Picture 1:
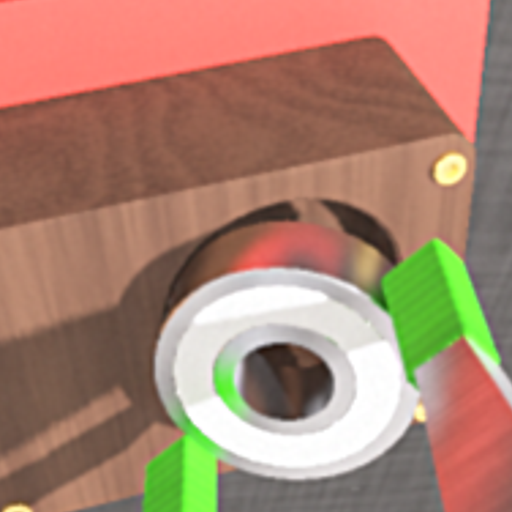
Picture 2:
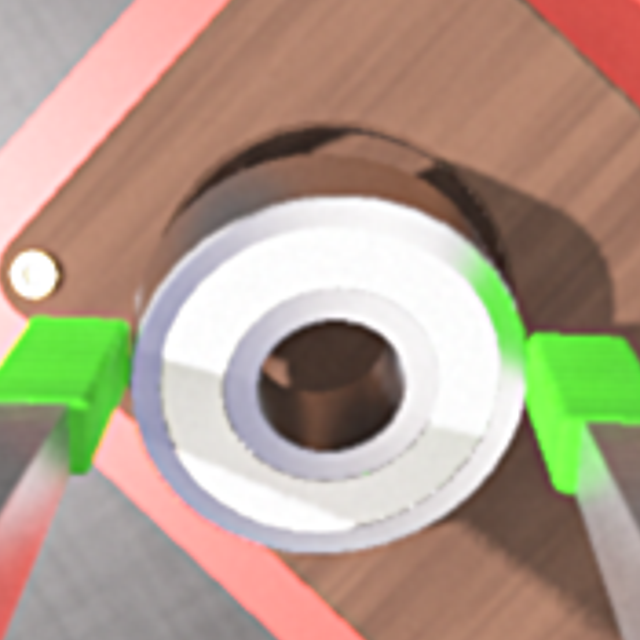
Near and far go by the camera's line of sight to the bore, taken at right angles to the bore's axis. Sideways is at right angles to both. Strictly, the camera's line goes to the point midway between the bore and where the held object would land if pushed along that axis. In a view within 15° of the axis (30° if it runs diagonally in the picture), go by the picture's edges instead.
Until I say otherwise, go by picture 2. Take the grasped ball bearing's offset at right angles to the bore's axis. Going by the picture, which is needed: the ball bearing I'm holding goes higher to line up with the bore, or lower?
higher
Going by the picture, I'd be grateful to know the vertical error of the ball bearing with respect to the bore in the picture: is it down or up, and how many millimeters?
Down, 2.5 mm
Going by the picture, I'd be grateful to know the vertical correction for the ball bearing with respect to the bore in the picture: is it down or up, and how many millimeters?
Up, 2.5 mm
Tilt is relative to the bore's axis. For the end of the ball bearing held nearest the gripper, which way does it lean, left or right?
right
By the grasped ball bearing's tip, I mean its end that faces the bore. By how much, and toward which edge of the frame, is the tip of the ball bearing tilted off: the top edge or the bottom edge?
21° toward the top edge
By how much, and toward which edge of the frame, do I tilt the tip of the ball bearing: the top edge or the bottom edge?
21° toward the bottom edge
